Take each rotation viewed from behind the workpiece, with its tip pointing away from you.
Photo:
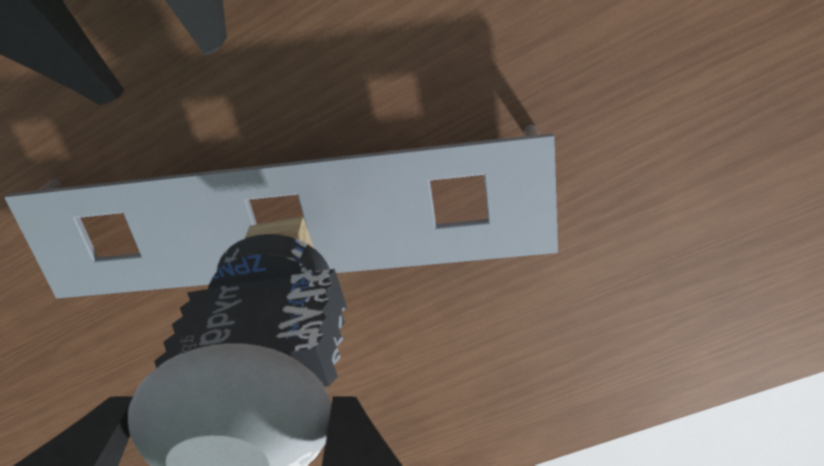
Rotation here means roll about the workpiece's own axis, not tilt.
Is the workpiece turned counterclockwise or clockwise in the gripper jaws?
counterclockwise
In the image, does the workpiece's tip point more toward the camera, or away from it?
away
